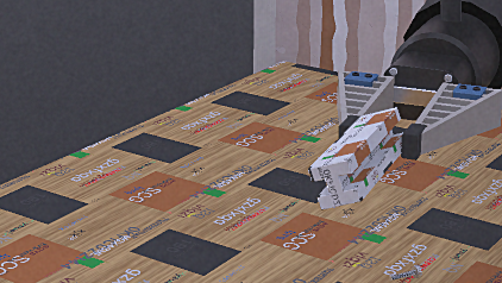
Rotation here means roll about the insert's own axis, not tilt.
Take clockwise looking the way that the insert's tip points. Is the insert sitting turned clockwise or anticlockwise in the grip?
clockwise

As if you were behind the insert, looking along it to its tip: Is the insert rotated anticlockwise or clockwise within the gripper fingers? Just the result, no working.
clockwise

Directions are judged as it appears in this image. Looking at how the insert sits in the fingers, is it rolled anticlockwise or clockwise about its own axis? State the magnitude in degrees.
21 degrees anticlockwise

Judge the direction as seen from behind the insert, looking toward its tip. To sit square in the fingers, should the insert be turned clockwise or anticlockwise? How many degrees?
21 degrees anticlockwise
